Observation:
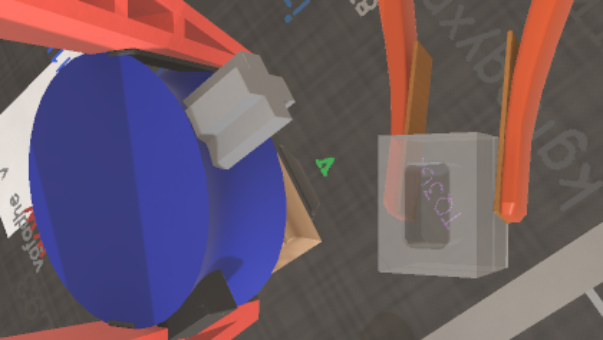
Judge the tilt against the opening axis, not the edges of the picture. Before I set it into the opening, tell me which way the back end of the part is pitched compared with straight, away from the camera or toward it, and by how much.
Away from the camera by 2°

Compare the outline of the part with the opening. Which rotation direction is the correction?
Clockwise

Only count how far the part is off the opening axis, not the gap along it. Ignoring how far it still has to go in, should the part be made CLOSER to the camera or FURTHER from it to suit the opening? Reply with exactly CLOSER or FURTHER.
CLOSER

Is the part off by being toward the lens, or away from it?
Away from the lens, 16.7 mm.

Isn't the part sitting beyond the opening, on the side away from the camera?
Yes

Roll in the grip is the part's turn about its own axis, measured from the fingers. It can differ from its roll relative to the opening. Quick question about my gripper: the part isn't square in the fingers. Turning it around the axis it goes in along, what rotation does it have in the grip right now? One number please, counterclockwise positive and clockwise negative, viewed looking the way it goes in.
31°

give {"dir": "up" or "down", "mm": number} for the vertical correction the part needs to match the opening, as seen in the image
{"dir": "down", "mm": 3.7}

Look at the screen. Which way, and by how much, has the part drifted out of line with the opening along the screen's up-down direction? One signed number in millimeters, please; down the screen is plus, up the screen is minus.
-3.7 mm

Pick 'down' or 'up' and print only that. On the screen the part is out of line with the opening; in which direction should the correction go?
down
